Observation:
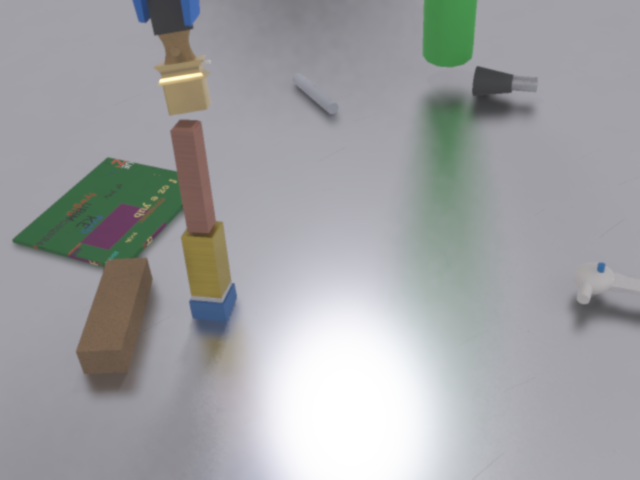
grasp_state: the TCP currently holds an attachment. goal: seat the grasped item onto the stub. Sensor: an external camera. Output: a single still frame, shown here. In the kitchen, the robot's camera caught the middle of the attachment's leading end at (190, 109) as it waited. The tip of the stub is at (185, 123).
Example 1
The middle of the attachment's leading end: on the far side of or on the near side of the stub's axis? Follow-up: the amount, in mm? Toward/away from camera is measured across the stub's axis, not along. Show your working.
Leading end at (190, 109), stub at (185, 123)
Gap along the axis ≈ 7.3 mm
Pushed straight on, it lands at (192, 121)
Its miss has a component of 0.8 px to the far side
Scale that way ≈ 0.76 px/mm
Offset = 0.8 / 0.76 = 1.1 mm
So: 1.1 mm to the far side
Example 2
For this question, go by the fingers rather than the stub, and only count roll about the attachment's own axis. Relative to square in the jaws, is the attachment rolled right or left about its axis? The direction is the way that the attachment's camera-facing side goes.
right
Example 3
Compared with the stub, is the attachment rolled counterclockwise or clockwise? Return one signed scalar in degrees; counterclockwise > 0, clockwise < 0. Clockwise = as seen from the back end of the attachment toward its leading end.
15
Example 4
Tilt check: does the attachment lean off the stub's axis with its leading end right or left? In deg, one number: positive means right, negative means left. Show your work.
Leading end at (190, 109)
50 mm back along its center line: (170, 13)
If it were straight, that would be at (176, 16)
The difference has a component of 5.6 px left
At about 1.99 px/mm, that's 5.6 / 1.99 = 2.8 mm
Its back end leans asin(2.8 / 50) = 3° that way, so its leading end points right
So: 3
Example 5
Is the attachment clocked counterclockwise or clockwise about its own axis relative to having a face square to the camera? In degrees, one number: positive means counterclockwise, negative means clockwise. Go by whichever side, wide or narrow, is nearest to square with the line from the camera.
-9
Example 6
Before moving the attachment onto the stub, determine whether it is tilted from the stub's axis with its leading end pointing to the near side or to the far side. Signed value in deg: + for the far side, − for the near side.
-14
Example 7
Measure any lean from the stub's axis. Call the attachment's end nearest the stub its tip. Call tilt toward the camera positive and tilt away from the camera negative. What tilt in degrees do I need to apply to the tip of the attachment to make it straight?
-14°
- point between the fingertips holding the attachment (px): (169, 19)
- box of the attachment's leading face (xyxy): [168, 102, 211, 116]
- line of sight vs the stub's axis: 66°
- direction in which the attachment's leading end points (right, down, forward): [0.16, 0.93, 0.33]
